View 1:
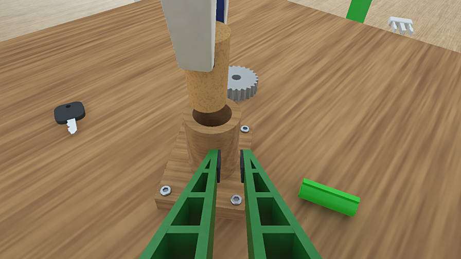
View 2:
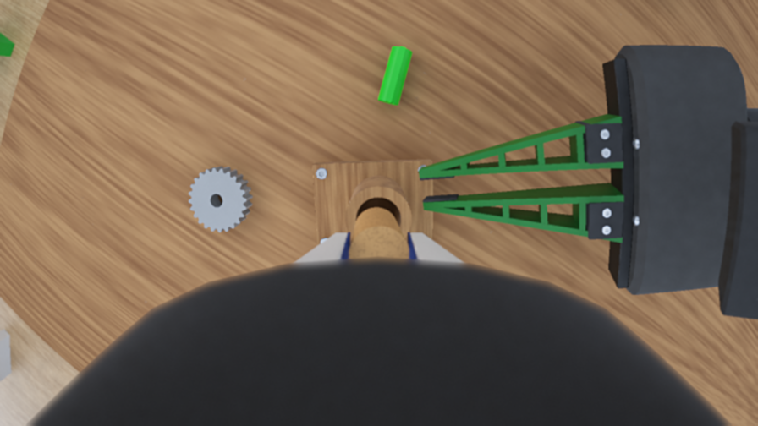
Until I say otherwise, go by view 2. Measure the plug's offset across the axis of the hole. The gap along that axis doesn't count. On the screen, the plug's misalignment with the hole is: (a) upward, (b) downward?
(b) downward
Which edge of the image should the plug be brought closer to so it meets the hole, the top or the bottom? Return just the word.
top
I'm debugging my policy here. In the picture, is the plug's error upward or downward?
Downward
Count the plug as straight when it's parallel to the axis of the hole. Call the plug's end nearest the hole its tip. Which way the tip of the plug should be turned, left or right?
It should be turned to the right.
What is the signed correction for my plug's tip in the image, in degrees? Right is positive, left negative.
2°
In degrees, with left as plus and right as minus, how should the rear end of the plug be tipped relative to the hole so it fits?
+2°
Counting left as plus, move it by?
-1 mm
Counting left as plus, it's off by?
1 mm
